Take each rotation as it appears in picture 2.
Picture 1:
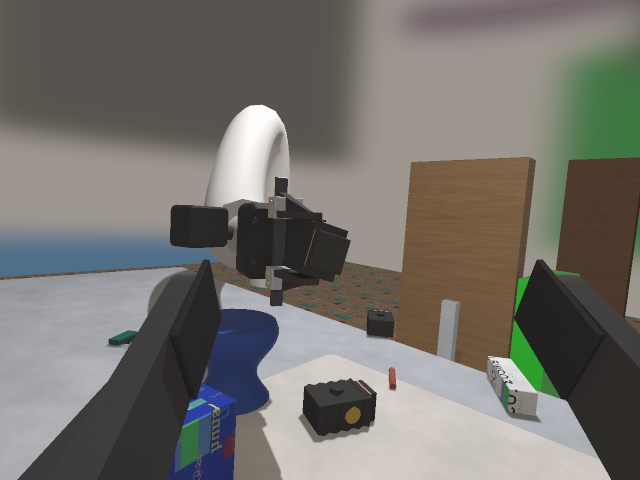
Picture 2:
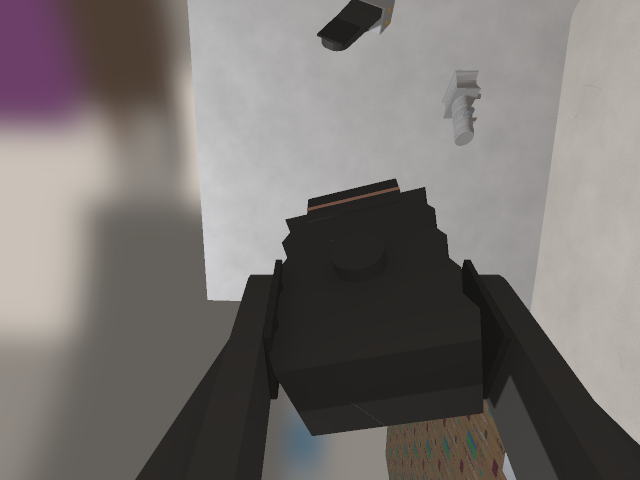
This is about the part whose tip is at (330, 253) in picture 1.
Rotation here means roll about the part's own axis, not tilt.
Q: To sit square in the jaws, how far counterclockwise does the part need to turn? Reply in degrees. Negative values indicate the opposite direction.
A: -15
